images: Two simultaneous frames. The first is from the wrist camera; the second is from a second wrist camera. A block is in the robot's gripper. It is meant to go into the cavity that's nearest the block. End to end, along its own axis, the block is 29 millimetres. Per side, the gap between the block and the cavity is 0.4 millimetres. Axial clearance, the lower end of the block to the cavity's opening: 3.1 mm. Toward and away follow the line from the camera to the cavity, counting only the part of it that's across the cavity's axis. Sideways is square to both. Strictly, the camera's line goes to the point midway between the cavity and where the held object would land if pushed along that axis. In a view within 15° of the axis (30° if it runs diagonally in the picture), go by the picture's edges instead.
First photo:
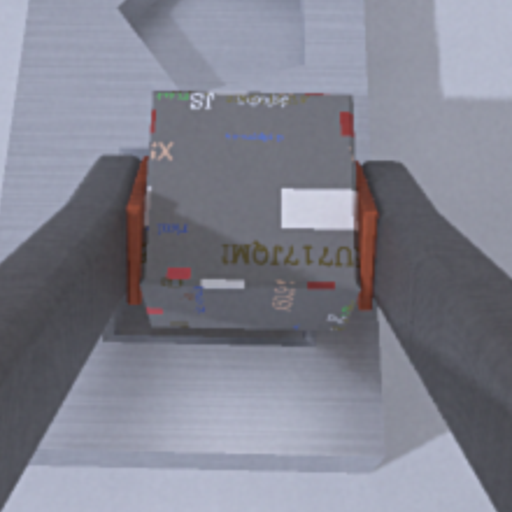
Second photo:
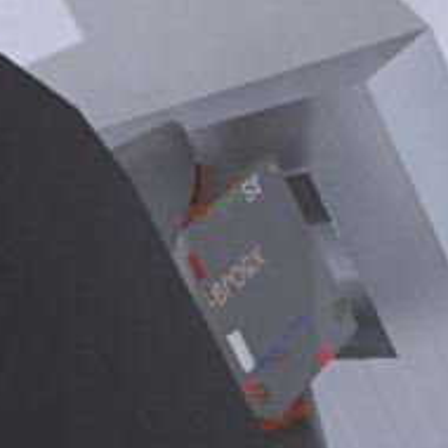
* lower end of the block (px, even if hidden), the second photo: (247, 249)
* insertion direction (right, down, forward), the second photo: [0.60, -0.47, 0.64]
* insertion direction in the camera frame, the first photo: [0.00, 0.47, 0.88]
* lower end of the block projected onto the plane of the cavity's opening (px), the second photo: (256, 241)
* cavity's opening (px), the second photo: (272, 273)
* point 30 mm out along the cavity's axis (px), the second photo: (181, 362)
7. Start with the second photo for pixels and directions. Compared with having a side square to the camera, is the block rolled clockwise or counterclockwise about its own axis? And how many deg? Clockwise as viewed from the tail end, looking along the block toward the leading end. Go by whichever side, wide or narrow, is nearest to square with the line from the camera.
24 degrees clockwise
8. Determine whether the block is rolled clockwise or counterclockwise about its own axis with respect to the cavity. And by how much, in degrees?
0 degrees
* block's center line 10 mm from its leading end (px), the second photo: (217, 277)
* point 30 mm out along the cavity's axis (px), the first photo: (209, 186)
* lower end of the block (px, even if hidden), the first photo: (249, 238)
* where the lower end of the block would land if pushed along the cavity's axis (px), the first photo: (249, 243)
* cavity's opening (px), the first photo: (212, 242)
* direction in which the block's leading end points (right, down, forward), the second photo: [0.60, -0.47, 0.64]
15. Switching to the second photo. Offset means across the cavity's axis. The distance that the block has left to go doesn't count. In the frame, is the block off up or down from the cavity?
up
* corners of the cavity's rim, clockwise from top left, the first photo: (127, 156), (304, 159), (306, 336), (113, 332)
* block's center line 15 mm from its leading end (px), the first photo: (250, 211)
